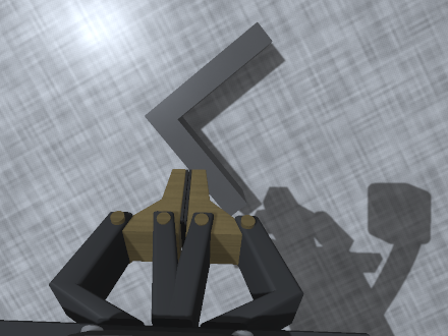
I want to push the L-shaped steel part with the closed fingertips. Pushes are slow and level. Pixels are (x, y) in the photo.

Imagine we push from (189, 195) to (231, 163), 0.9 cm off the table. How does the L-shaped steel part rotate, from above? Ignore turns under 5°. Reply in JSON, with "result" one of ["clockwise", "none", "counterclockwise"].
{"result": "counterclockwise"}
